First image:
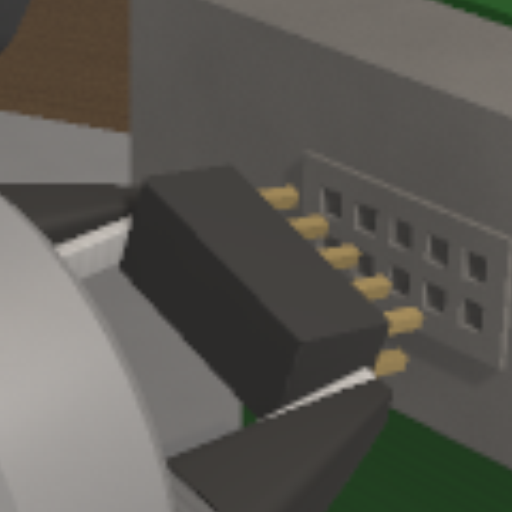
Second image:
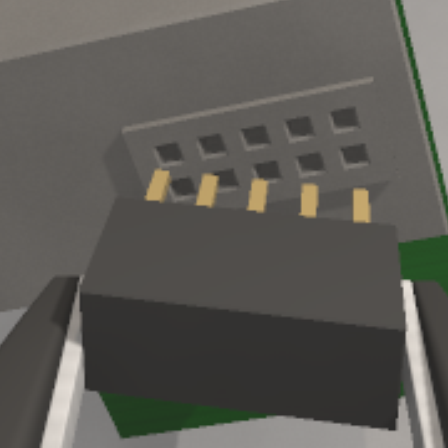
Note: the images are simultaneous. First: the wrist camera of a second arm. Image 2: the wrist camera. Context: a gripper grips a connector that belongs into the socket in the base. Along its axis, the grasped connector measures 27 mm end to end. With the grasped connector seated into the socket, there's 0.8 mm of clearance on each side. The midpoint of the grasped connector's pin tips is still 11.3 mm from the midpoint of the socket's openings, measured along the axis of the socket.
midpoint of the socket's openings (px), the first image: (399, 258)
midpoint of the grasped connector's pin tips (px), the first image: (346, 276)
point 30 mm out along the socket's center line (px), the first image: (254, 307)
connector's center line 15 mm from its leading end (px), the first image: (269, 291)
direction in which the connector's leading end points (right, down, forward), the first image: [0.72, -0.17, 0.68]
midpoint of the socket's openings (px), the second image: (261, 155)
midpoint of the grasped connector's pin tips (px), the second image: (259, 206)
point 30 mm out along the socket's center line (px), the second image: (256, 313)
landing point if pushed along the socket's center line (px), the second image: (261, 155)
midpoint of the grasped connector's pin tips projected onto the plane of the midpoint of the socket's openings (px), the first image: (399, 258)

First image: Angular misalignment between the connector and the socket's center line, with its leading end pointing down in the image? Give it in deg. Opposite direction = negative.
6

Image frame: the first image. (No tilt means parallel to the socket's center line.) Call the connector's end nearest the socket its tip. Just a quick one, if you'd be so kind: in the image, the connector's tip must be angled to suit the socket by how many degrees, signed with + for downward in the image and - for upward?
-6°

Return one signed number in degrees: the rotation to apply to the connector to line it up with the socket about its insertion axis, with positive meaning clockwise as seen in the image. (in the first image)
-16

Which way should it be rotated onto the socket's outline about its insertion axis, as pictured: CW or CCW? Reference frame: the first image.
CCW

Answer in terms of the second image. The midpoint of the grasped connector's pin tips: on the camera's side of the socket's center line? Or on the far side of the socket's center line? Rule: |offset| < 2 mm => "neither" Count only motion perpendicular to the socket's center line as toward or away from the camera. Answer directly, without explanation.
neither

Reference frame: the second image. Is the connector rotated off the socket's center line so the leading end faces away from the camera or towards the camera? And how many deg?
3° away
